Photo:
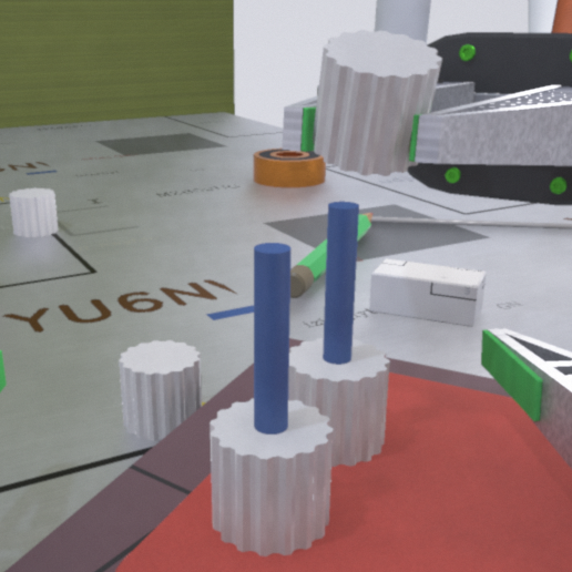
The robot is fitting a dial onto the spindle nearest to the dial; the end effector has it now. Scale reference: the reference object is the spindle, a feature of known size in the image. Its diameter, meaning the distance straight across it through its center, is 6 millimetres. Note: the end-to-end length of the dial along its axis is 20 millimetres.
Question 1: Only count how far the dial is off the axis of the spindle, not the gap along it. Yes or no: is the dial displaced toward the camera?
No

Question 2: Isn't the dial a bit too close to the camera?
No

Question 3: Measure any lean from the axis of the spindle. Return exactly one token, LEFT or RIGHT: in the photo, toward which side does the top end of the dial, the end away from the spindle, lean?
RIGHT

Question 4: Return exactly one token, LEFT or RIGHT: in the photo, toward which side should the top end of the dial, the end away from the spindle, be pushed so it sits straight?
LEFT

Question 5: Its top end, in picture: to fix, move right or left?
left

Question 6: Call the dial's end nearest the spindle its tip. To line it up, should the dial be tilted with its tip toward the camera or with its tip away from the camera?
Tilt it 18° with its tip toward the camera.

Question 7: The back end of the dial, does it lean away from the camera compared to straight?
No

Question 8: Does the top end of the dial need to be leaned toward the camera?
No

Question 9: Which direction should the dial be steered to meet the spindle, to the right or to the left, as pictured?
It should be steered to the left.

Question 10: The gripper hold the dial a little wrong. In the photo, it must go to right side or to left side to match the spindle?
Left side

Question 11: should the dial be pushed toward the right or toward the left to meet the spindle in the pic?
toward the left
